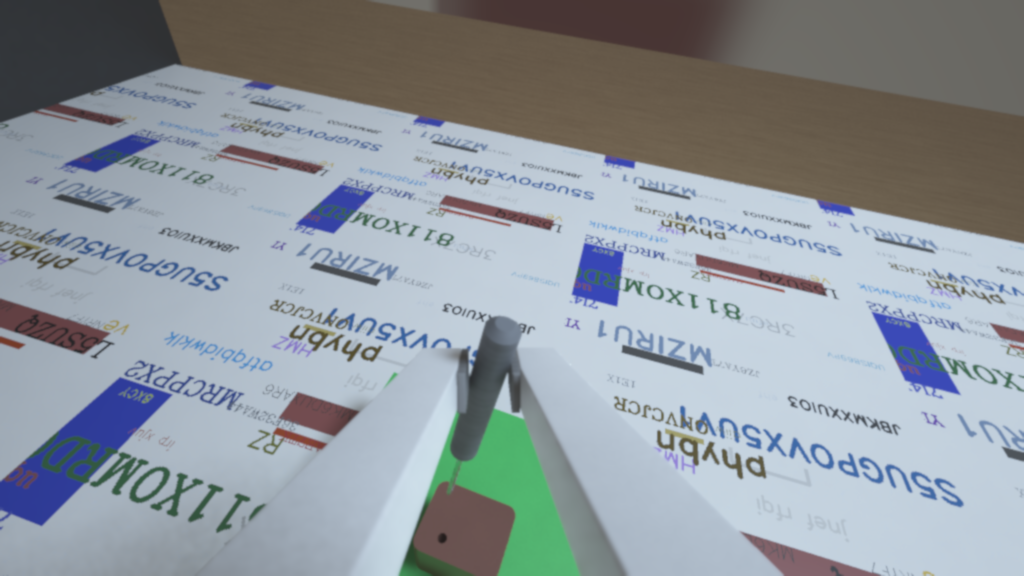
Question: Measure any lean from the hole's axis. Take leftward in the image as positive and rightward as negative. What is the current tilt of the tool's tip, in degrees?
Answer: 7°
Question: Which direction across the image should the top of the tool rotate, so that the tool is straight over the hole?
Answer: Left
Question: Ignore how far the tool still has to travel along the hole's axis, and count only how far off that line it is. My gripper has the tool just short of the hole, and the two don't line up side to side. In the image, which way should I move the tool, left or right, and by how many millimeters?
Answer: Left, 1.9 mm
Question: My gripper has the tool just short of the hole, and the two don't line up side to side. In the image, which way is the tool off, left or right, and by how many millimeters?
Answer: Right, 1.9 mm
